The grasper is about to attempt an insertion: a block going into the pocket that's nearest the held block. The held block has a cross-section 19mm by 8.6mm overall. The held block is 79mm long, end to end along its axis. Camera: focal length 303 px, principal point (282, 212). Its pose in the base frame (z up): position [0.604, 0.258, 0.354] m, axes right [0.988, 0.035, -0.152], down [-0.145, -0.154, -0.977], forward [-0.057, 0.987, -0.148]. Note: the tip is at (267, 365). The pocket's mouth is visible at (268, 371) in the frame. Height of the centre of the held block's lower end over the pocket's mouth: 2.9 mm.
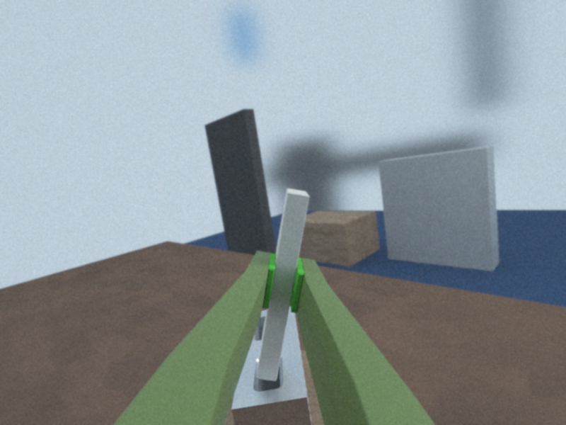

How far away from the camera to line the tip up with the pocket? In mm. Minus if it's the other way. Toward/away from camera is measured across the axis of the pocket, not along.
-0.2
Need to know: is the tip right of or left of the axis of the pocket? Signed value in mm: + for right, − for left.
-0.1
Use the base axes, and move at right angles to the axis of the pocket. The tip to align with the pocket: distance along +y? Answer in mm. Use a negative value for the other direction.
-0.2
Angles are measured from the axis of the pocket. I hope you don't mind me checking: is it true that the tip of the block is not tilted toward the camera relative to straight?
Yes
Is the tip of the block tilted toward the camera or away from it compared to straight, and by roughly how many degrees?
Away from the camera, 4°
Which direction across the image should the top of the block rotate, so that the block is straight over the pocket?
Left
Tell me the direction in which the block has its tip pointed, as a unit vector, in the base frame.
[-0.31, 0.00, -0.95]
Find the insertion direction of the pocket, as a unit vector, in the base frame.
[0.00, 0.00, -1.00]
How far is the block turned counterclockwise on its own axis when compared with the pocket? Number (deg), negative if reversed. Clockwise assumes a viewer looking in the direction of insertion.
-2
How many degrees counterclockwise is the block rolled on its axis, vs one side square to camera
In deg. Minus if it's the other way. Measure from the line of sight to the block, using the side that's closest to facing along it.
4
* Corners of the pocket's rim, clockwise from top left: (259, 359), (278, 356), (279, 385), (256, 389)
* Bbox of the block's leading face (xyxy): [256, 351, 277, 381]
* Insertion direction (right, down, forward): [0.15, 0.98, 0.15]
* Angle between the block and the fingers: 90 degrees
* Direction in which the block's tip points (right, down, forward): [-0.16, 0.97, 0.16]
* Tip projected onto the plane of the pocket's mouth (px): (268, 371)
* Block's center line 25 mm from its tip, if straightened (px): (258, 313)
